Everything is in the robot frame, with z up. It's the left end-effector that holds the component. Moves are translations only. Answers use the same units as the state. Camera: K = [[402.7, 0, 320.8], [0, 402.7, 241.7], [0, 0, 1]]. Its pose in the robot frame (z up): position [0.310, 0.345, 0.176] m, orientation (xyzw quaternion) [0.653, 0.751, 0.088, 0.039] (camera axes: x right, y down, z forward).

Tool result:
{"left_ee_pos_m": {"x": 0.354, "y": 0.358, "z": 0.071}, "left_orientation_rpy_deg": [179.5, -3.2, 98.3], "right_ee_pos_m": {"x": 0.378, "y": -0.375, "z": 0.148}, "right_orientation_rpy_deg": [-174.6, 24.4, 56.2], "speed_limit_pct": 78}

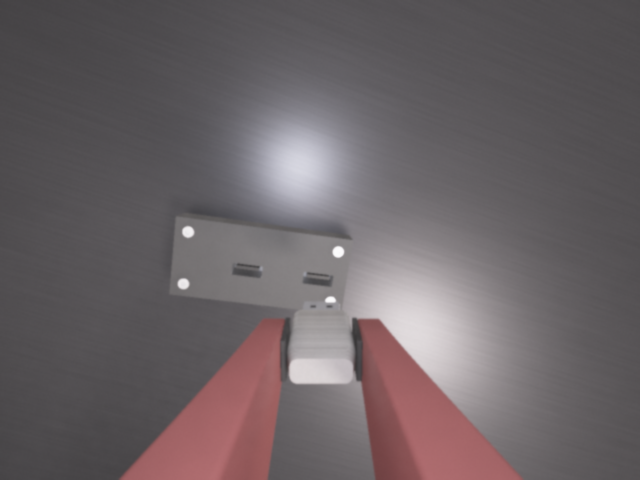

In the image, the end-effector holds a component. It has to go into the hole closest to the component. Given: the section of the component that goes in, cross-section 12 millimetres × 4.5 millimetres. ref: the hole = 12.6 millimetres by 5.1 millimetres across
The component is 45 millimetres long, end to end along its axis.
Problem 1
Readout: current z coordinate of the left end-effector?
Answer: 0.071 m

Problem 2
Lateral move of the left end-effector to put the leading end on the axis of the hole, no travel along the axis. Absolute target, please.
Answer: {"x": 0.353, "y": 0.358, "z": 0.071}

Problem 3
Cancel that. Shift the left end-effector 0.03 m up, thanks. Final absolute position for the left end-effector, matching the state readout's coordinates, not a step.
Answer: {"x": 0.354, "y": 0.358, "z": 0.101}
